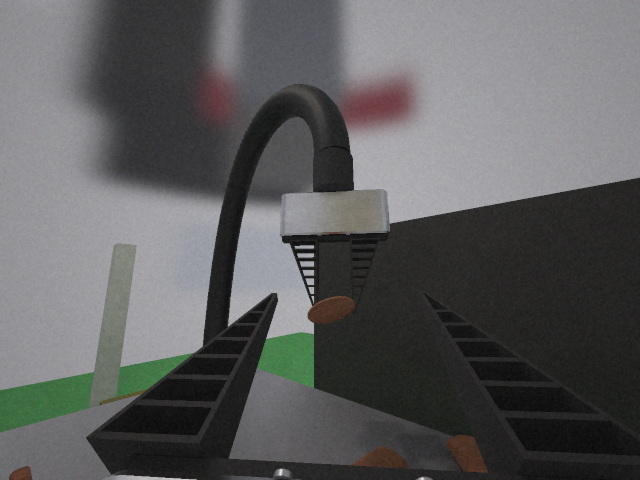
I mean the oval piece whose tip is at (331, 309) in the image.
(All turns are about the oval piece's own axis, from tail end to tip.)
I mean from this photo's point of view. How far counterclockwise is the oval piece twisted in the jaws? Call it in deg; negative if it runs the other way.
16.6
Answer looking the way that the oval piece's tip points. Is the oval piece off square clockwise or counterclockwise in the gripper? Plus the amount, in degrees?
Clockwise, 16.6 degrees
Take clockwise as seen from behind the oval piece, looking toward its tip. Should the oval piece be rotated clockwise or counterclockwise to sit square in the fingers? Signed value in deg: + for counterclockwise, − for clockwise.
16.6
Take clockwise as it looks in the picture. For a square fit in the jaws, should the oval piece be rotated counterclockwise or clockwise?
Clockwise
